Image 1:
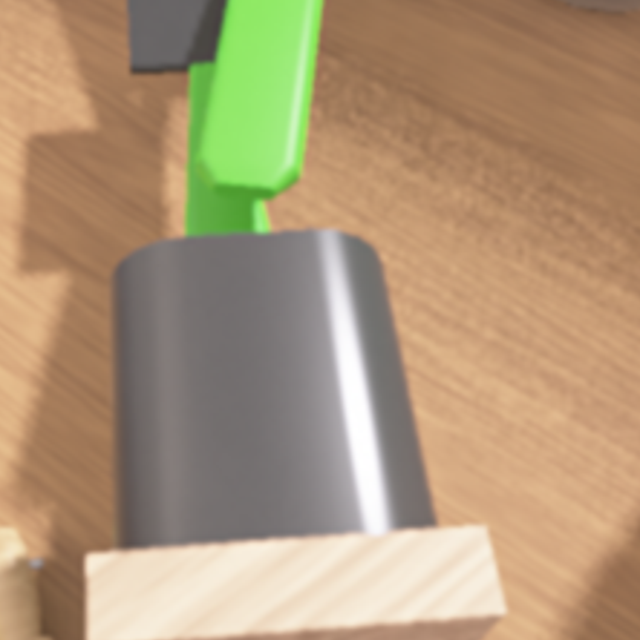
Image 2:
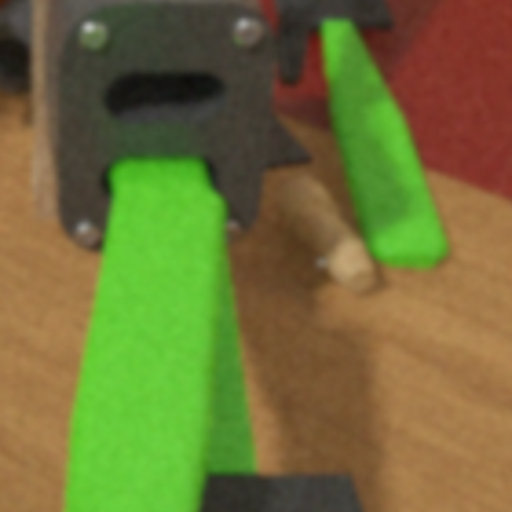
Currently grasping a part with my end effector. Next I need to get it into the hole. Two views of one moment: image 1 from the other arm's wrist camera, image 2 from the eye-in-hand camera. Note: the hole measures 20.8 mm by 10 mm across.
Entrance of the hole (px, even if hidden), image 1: [245, 314]
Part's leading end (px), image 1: [244, 191]
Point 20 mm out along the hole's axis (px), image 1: [232, 203]
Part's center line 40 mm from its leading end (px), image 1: [271, 20]
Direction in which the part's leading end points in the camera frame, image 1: [-0.13, 0.84, -0.53]
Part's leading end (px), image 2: [171, 188]
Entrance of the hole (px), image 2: [165, 97]
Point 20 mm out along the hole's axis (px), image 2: [183, 163]
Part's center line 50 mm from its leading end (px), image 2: [141, 424]
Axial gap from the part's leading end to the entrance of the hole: 23.9 mm
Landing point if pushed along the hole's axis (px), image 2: [151, 108]
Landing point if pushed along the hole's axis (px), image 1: [260, 321]
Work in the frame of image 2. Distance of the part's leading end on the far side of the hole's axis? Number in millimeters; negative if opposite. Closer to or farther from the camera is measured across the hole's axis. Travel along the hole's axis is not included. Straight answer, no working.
1.3
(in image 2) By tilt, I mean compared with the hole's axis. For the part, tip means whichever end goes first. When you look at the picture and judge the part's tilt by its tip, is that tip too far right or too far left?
The tip is too far right.
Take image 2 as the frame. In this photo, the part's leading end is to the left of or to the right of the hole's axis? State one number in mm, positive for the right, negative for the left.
-2.6
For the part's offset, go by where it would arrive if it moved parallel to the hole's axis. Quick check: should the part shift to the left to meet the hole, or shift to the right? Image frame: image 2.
It should shift to the right.
